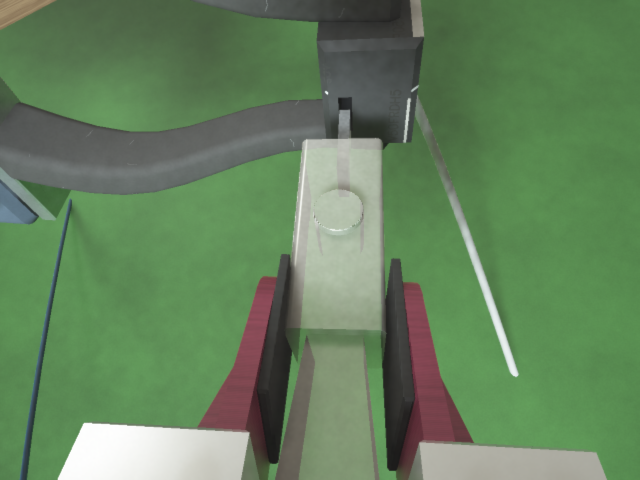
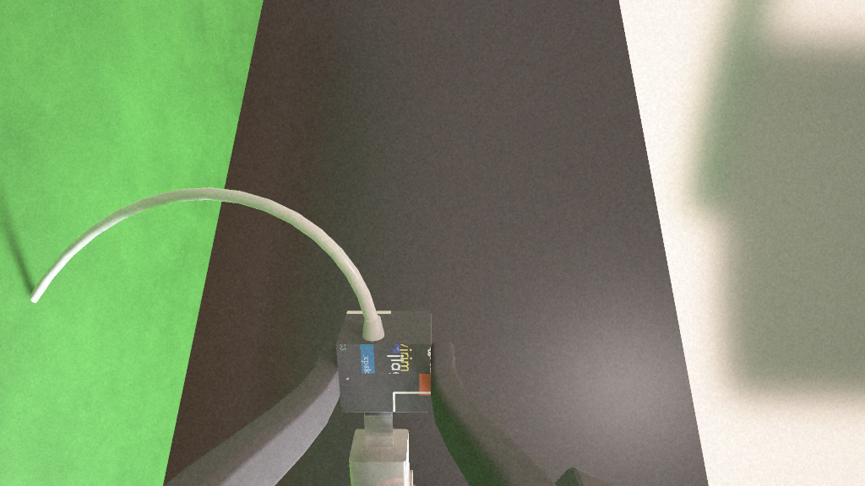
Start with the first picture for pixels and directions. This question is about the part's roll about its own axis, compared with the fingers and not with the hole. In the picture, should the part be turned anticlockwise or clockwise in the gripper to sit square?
clockwise
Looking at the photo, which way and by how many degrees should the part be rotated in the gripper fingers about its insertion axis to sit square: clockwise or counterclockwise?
clockwise, 4°
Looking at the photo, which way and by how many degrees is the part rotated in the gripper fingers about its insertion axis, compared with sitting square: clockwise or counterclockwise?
counterclockwise, 4°
